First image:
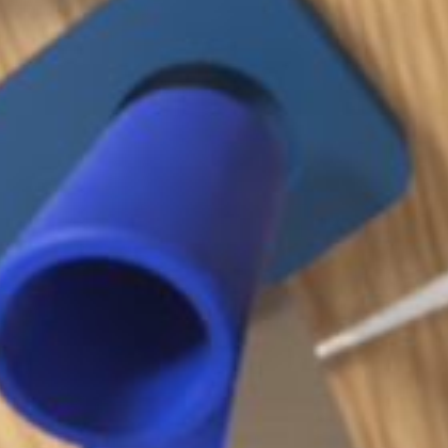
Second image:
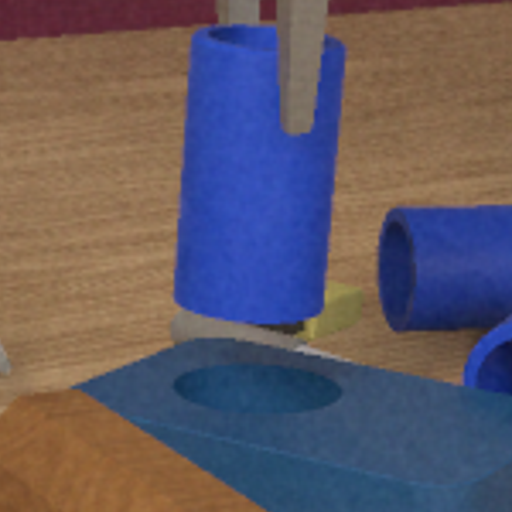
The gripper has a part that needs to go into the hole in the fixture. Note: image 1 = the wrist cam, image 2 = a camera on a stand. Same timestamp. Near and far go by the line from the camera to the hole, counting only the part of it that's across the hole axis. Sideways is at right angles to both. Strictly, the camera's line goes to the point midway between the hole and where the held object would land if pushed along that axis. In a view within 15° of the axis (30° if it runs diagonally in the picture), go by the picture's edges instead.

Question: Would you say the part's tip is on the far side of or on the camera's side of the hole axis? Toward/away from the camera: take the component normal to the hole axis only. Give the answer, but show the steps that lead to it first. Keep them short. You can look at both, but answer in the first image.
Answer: The first image: tip at [193, 175], hole at [204, 153]
The second image: tip at [248, 301], hole at [257, 388]
Let g be the gap along the axis, d the offset away from the first image's camera, and s the offset to the right in the first image
s ≈ -0.1 mm
In the first image it looks 4.3 mm out along the axis: 0.36 g + 0.93 d = 4.3
In the second image it looks 18.5 mm out along the axis: 0.96 g - 0.02 d + 0.29 s = 18.5
Solving: g = 19.2 mm, d = -2.8 mm
Final answer: Camera's side
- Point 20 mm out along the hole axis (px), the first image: [187, 190]
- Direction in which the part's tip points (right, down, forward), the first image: [-0.02, -0.39, 0.92]
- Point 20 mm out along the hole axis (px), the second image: [261, 299]
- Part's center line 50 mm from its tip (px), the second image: [266, 72]
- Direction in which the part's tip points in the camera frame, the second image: [-0.07, 0.95, 0.30]
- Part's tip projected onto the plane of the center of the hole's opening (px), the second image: [244, 387]
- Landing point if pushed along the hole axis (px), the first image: [209, 141]
